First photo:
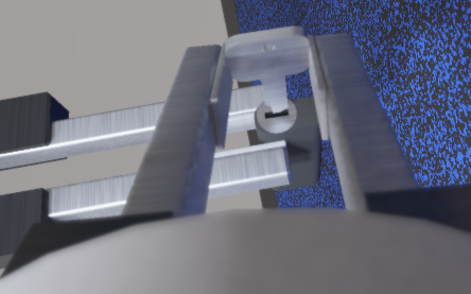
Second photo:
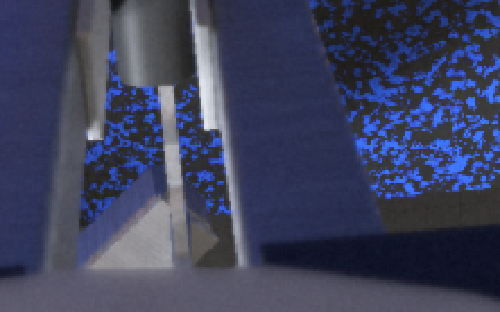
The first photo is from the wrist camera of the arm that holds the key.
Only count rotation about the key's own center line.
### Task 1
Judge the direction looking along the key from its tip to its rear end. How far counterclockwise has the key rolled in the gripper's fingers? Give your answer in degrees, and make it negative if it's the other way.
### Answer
-4
